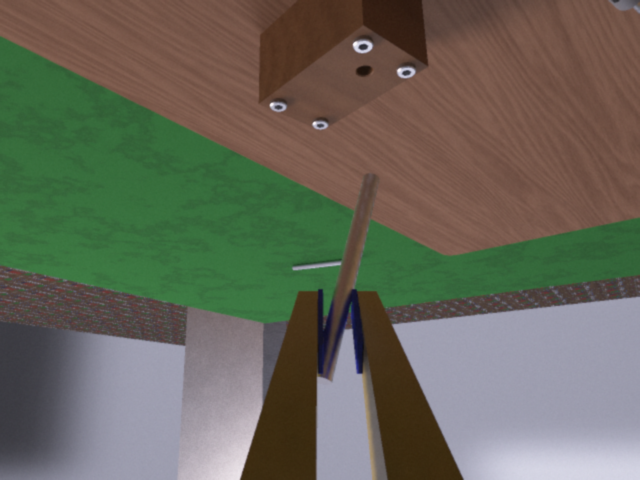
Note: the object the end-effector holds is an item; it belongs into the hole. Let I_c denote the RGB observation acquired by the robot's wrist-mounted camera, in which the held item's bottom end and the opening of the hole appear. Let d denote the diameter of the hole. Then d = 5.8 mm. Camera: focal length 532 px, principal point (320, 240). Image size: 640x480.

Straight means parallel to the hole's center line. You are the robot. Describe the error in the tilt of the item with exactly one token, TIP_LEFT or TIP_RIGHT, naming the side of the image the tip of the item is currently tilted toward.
TIP_RIGHT
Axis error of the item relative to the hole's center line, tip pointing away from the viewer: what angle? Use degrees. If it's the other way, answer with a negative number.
16
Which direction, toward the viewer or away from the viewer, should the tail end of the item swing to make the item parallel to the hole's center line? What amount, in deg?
Away, 16 deg
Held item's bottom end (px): (371, 178)
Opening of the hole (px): (364, 71)
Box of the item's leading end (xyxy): [363, 173, 379, 184]
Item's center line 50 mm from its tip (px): (338, 312)
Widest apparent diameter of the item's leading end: 17 px
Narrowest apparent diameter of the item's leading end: 11 px
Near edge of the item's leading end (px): (371, 173)
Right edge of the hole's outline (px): (372, 70)
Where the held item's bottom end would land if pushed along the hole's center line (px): (365, 73)
